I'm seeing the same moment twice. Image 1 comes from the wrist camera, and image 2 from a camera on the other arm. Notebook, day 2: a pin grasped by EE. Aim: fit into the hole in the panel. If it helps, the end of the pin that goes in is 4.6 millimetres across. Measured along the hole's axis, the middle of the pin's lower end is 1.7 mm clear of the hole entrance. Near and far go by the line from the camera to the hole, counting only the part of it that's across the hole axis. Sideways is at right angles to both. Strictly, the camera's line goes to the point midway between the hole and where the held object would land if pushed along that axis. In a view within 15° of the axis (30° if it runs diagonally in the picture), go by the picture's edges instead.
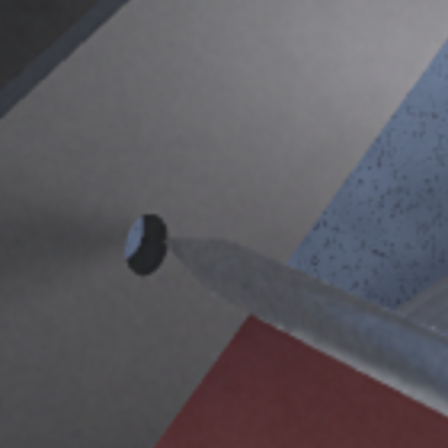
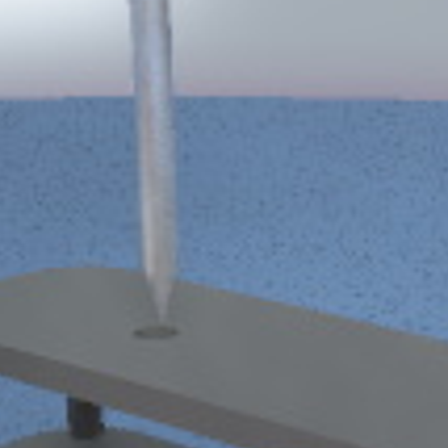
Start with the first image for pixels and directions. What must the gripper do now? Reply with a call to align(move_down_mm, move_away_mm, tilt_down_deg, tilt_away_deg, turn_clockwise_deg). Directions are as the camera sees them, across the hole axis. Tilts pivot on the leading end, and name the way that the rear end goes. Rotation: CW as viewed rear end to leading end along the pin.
align(1.0, -0.7, 0, 0, 0)
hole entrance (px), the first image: (147, 244)
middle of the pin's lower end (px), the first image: (167, 241)
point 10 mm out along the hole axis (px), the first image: (222, 281)
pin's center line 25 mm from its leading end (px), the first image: (398, 351)
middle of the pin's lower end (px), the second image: (161, 321)
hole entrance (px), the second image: (155, 333)
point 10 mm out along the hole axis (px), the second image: (152, 251)
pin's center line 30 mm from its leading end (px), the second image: (152, 69)
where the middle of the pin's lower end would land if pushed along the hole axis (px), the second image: (162, 335)
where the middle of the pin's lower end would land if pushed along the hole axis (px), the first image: (155, 235)

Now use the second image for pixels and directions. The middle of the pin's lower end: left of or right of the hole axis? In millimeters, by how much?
right, 0.8 mm

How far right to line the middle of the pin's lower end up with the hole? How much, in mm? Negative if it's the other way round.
-0.8
